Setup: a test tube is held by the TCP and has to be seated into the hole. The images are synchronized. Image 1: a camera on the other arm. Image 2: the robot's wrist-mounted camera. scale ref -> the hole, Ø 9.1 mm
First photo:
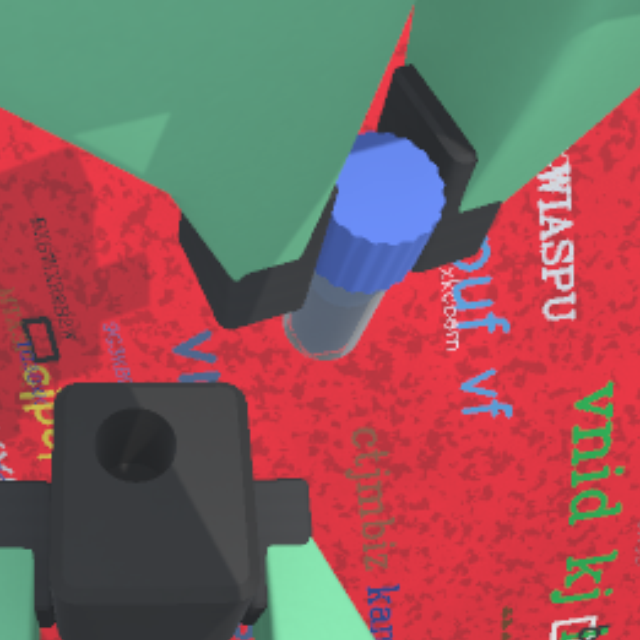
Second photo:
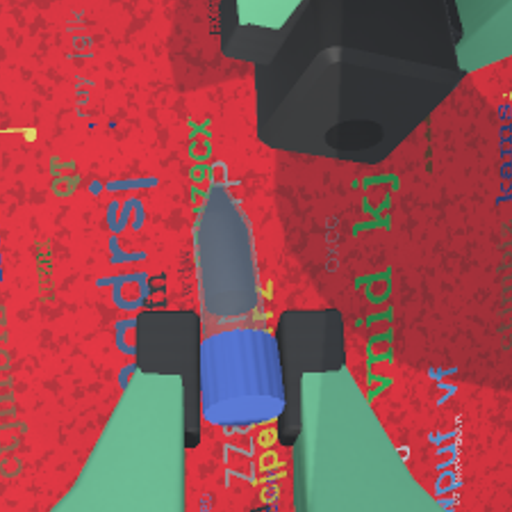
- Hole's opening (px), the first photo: (135, 444)
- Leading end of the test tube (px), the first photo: (310, 348)
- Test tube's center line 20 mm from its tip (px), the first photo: (346, 269)
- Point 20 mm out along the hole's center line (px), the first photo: (142, 352)
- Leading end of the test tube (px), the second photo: (216, 185)
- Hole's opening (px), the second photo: (354, 135)
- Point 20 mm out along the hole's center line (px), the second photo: (367, 260)
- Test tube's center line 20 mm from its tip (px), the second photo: (231, 307)
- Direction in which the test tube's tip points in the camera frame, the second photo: [-0.10, -0.75, 0.65]
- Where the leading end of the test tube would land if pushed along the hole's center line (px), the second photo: (215, 141)
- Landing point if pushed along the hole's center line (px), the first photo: (299, 381)

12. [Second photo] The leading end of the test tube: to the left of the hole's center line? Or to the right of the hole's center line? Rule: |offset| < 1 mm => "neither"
Left

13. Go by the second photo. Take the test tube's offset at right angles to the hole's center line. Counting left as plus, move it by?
-21 mm

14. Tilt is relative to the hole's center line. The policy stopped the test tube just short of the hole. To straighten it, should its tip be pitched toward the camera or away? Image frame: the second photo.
Its tip should be pitched toward the camera.

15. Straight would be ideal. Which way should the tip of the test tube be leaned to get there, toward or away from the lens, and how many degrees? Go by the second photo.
Toward the lens, 8°

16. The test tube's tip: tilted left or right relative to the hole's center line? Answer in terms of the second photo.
Left

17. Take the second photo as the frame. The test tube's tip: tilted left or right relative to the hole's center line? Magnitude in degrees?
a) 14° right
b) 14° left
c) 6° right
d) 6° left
d
